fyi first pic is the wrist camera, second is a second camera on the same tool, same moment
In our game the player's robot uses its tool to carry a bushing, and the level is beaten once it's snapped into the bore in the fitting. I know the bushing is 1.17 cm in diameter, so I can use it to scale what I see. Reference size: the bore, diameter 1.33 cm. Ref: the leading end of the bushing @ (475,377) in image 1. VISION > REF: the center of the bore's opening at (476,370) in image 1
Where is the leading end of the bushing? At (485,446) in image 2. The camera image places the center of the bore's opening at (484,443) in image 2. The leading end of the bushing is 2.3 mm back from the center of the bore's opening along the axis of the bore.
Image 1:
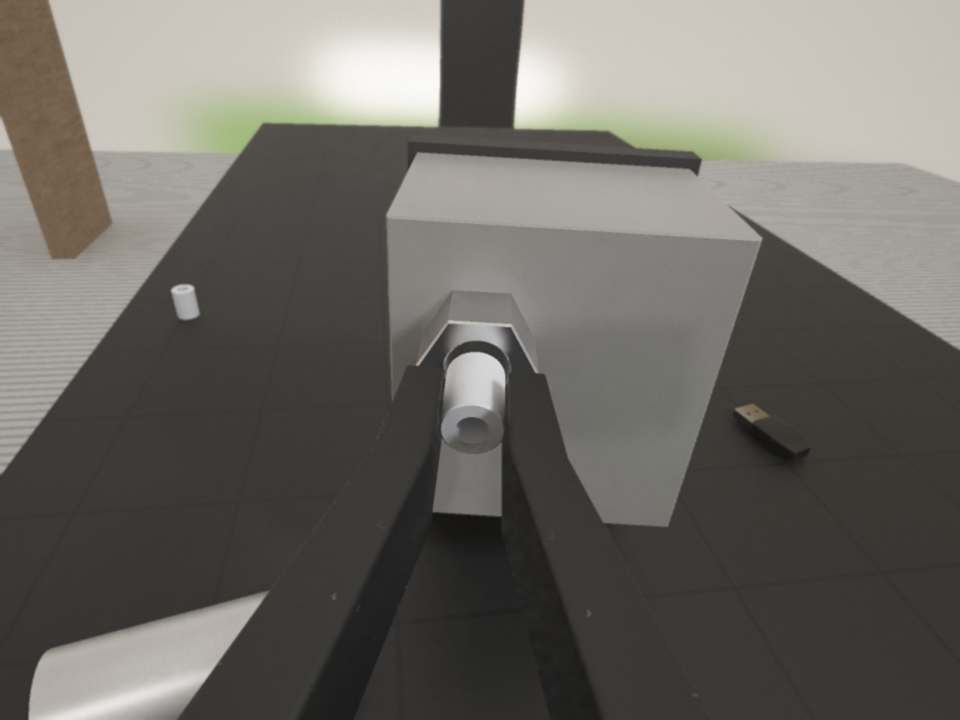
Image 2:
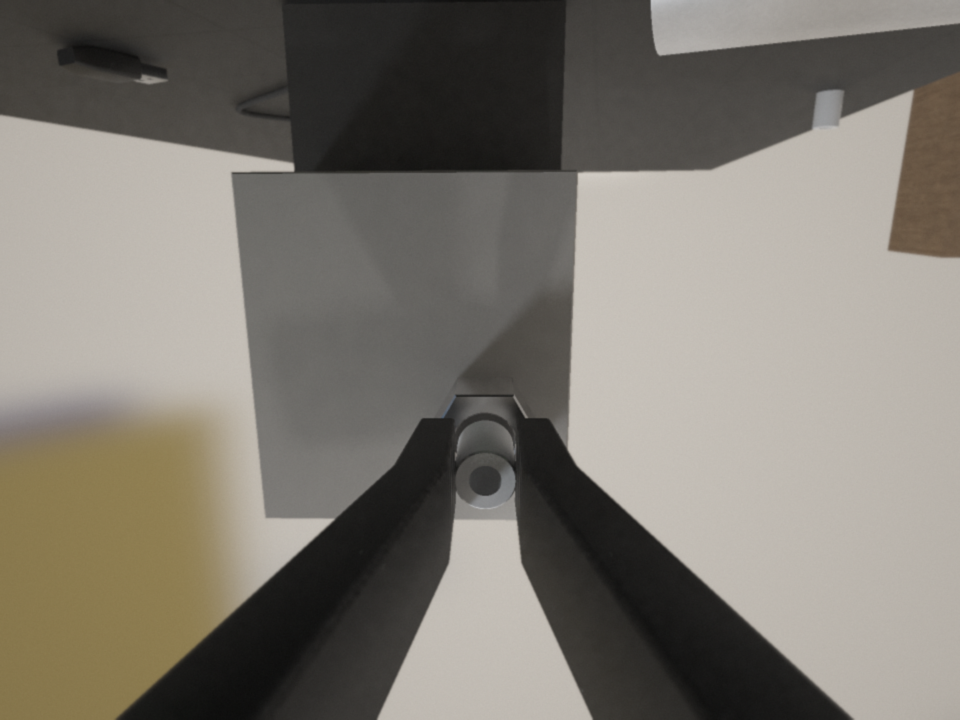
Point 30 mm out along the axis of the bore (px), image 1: (470,472)
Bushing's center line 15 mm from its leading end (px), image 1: (472,424)
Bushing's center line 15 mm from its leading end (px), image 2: (485,477)
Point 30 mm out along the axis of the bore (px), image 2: (484,511)
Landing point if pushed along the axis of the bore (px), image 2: (485,442)
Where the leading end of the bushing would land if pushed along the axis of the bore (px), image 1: (476,370)
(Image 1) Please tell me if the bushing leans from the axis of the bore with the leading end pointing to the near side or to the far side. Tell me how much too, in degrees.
0 deg
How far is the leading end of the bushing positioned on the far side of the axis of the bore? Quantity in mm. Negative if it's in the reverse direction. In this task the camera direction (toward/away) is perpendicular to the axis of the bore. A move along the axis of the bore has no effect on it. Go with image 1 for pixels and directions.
0
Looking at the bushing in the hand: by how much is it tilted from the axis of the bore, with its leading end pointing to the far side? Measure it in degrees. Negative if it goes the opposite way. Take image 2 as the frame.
0
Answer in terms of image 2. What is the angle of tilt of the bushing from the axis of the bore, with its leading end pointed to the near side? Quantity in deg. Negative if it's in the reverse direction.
0
